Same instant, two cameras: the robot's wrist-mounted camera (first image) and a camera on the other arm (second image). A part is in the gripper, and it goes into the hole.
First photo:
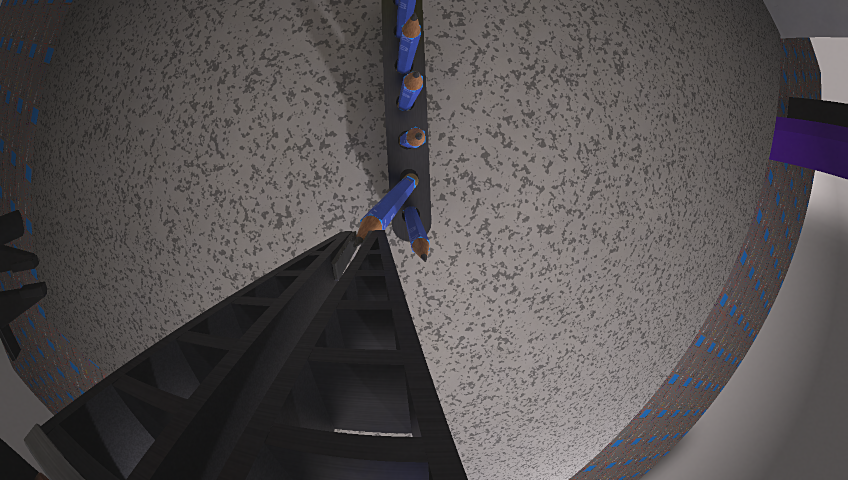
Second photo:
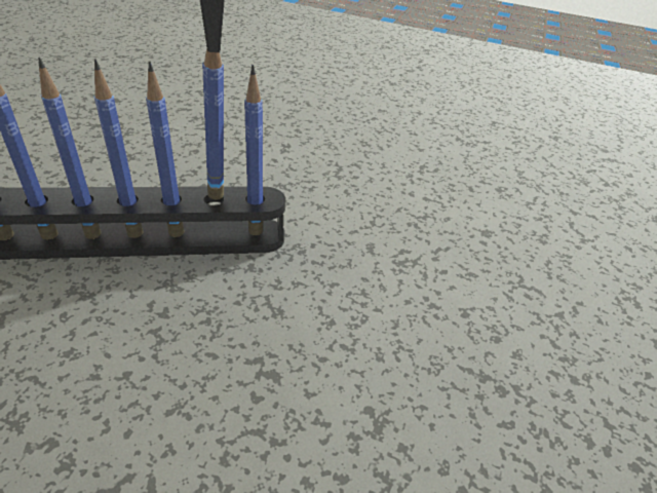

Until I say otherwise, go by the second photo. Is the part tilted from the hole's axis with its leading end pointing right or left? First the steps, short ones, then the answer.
Leading end at (215, 194)
50 mm back along its center line: (214, 138)
If it were straight, that would be at (210, 126)
The difference has a component of 3.4 px right
At about 1.71 px/mm, that's 3.4 / 1.71 = 2.0 mm
Its rear end leans asin(2.0 / 50) = 2° that way, so its leading end points left
So: Left
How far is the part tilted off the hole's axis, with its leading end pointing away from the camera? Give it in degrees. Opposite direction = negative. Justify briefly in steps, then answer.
If it were straight, the part would be seen about 55° from end-on
It's seen about 41° from end-on
Its rear end leans 55 - 41 = 14° towards the camera, so its leading end points away from the camera
So: 14
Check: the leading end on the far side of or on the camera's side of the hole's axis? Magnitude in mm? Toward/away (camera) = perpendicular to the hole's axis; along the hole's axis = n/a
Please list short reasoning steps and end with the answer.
Leading end at (215, 194), hole at (213, 199)
Gap along the axis ≈ 2.8 mm
Pushed straight in, it lands at (216, 197)
Its miss has a component of 1.1 px away from the camera
Scale that way ≈ 0.86 px/mm
Offset = 1.1 / 0.86 = 1.3 mm
So: Far side, 1.3 mm
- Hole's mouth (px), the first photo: (409, 178)
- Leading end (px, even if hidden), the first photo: (411, 180)
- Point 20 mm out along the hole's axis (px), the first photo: (411, 181)
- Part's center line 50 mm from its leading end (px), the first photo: (396, 196)
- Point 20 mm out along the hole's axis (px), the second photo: (211, 174)
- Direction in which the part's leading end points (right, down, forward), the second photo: [-0.17, 0.58, 0.80]
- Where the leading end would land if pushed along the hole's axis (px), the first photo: (411, 179)
